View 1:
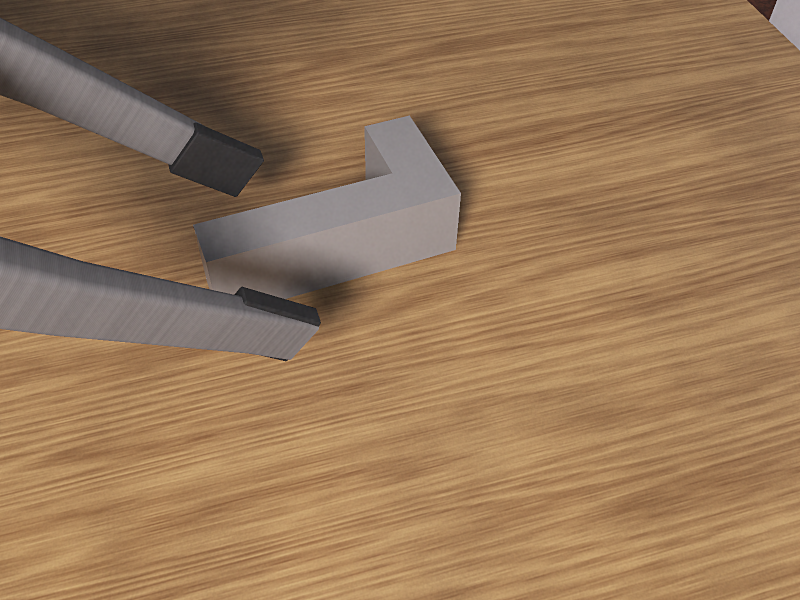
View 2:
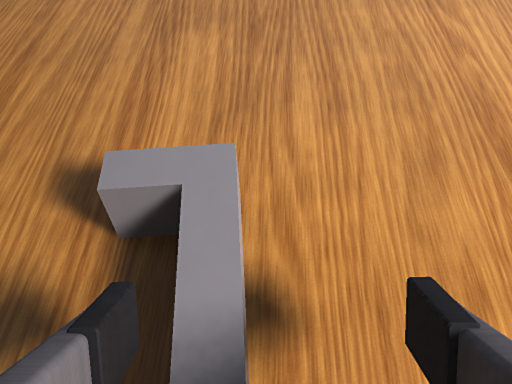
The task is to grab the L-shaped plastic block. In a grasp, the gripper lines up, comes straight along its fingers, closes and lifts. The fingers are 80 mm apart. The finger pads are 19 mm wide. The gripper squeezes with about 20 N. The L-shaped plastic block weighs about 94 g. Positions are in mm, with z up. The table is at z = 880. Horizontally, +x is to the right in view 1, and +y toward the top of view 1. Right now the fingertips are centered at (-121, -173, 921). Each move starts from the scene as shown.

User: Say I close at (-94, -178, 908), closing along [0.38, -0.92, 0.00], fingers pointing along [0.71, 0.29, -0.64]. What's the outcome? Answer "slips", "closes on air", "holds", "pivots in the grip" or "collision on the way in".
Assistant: collision on the way in

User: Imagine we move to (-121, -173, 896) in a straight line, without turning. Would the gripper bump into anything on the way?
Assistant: No

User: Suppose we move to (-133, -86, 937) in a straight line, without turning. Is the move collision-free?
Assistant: Yes
